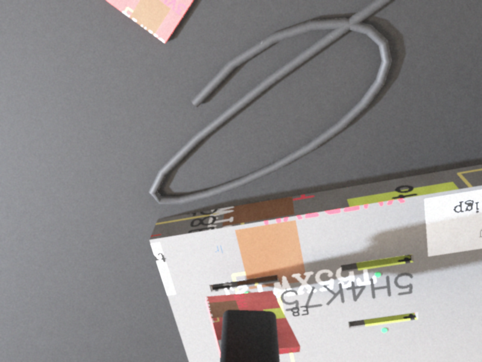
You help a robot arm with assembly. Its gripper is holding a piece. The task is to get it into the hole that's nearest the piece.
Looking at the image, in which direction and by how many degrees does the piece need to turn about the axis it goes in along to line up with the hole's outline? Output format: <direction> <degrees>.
counterclockwise 14
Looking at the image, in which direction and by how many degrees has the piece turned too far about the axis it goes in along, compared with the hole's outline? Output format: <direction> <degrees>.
clockwise 14
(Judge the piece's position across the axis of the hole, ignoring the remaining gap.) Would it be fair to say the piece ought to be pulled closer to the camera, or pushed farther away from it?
pulled
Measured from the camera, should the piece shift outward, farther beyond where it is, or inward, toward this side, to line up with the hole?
Inward
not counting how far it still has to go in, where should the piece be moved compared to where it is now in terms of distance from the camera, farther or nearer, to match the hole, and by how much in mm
nearer, 2.1 mm
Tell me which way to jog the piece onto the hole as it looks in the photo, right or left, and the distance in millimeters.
Right, 1.5 millimeters
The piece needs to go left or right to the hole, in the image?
Right
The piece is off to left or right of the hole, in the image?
Left
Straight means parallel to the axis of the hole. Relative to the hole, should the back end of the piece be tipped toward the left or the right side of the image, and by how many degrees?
Toward the left side, 14 degrees
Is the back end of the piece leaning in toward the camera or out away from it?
toward
